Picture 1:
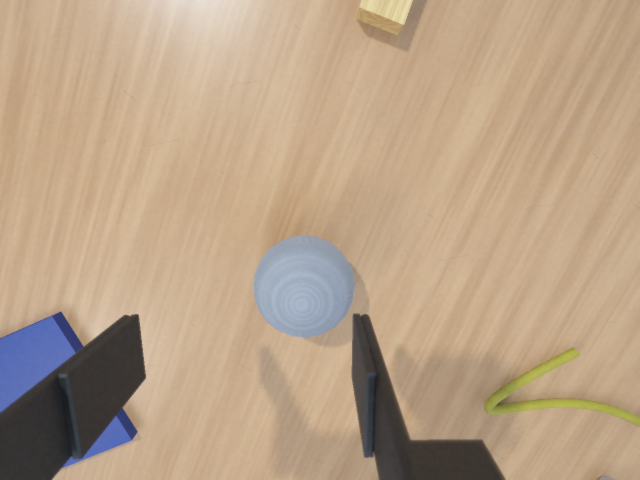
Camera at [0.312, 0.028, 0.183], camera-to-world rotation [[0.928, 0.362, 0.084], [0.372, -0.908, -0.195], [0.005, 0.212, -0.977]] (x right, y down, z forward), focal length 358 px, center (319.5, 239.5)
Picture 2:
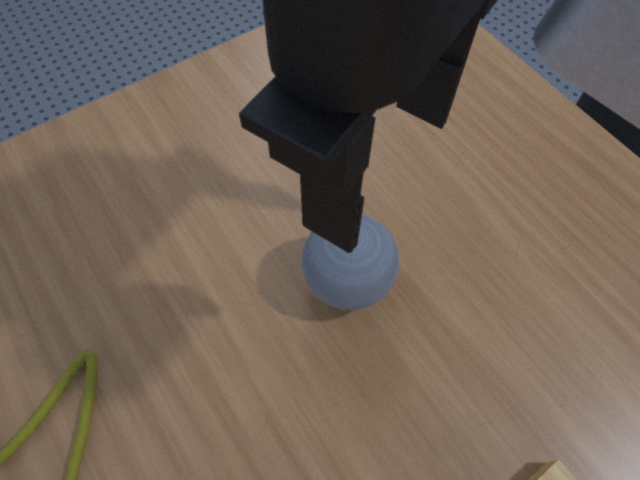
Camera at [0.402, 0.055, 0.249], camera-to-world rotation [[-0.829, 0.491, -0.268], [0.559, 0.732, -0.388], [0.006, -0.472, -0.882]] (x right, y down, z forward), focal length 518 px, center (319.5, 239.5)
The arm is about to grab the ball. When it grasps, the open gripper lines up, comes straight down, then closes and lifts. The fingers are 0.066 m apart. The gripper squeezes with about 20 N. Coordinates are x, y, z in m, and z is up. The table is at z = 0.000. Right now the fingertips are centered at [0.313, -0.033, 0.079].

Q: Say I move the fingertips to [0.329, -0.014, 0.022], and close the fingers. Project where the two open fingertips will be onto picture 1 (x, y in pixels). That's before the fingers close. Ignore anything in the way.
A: [245, 261] and [387, 260]

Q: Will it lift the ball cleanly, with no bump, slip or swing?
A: Yes

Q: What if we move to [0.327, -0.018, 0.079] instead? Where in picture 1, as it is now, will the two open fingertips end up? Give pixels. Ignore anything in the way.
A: [199, 320] and [412, 319]

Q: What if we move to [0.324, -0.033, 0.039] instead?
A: [212, 308] and [367, 308]

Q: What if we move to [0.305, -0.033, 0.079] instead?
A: [119, 338] and [329, 337]

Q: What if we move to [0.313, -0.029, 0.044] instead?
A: [186, 295] and [347, 294]

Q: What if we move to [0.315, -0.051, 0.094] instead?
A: [106, 430] and [338, 429]
